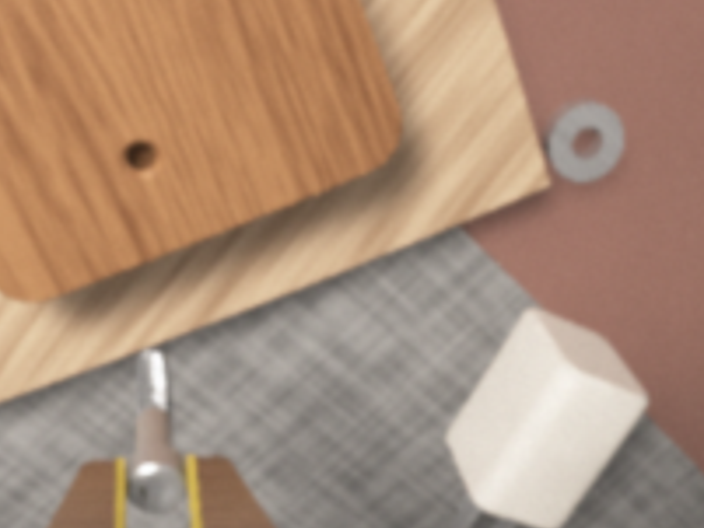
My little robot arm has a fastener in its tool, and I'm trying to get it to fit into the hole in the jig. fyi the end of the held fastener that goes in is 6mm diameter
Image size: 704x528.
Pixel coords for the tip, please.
(152, 364)
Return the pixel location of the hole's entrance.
(141, 159)
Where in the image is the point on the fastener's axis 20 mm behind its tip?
(154, 426)
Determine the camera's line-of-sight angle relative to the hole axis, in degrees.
20
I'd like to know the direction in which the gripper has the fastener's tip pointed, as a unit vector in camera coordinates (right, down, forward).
[-0.03, -0.34, 0.94]
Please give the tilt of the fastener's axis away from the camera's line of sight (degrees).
31
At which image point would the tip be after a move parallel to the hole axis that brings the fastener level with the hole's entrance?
(148, 257)
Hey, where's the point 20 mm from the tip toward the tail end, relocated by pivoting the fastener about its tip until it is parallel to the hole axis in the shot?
(154, 426)
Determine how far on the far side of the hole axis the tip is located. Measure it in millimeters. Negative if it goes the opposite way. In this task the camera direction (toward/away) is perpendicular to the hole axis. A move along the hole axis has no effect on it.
22.4
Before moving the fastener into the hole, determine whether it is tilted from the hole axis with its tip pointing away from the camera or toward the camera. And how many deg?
0 deg
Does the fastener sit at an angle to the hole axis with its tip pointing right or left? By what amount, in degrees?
0 deg
